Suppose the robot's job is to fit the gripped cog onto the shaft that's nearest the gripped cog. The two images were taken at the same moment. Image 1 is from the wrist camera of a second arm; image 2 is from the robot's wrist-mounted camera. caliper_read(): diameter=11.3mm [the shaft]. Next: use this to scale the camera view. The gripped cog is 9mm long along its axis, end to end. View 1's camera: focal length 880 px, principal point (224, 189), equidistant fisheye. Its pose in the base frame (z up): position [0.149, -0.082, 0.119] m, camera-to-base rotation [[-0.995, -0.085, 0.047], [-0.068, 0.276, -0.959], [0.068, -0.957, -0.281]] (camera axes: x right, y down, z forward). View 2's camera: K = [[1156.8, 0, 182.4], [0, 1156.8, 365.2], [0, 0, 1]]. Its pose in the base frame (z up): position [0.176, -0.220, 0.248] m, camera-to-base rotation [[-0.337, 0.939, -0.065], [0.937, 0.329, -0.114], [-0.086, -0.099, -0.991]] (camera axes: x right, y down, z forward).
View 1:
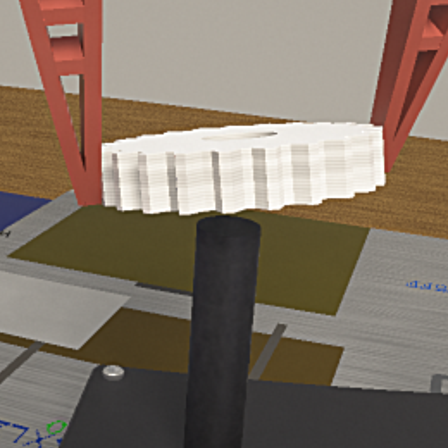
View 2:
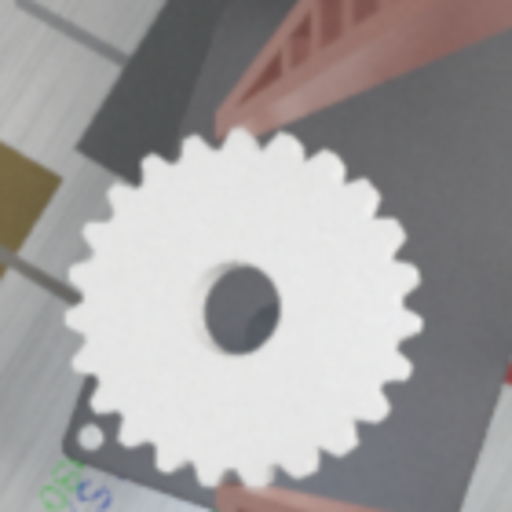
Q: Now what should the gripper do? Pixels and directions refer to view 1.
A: Tilt the gripped cog's back end 8 deg right and 8 deg towards the camera, pivoting on its lower end. Shift the gripped cog 1.9 mm left and 5.9 mm towards the camera. Then slide it straight on.
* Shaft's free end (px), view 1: (229, 225)
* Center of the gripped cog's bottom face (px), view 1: (242, 187)
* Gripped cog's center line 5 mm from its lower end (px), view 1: (240, 160)
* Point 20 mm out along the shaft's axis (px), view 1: (237, 113)
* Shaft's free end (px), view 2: (280, 339)
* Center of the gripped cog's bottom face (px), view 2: (247, 311)
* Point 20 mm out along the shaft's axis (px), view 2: (280, 321)
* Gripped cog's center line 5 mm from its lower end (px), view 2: (240, 310)
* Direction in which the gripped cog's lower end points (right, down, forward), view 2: [0.26, 0.00, 0.97]
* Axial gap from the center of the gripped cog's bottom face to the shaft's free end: 5.4 mm
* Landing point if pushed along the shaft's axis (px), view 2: (248, 316)
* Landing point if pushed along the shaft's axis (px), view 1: (240, 216)
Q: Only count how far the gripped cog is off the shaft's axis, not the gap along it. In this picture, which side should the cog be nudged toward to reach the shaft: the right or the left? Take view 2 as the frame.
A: It should be nudged toward the right.
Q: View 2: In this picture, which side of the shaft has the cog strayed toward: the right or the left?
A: It has strayed toward the left.
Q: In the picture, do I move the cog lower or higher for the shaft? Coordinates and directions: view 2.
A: Move it lower in the picture.
